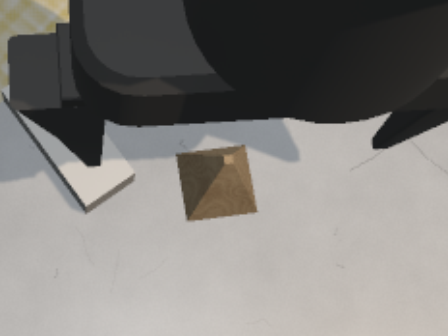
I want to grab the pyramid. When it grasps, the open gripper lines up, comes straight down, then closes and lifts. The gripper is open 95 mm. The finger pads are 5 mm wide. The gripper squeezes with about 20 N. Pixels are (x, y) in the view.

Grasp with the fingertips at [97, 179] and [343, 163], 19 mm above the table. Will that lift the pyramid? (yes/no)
yes
